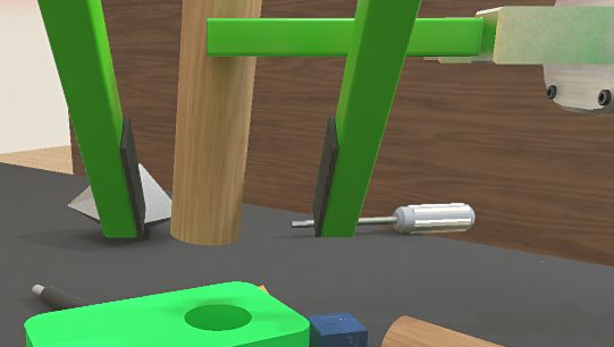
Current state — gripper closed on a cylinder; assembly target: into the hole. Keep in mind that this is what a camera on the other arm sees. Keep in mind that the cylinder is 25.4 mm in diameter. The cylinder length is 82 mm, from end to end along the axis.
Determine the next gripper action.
Tilt the cylinder's tail end 4.9 degrees left and 2.9 degrees away from the camera, pivoting on its tip. Move the cylinder 0.0047 m right and 0.0025 m toward the camera. Then push it straight in.
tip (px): (204, 233)
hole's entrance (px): (218, 316)
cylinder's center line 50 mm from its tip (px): (215, 95)
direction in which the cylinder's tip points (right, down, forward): [-0.09, 0.93, 0.35]
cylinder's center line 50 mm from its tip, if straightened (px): (202, 93)
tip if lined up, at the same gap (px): (217, 235)
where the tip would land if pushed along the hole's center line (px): (205, 314)
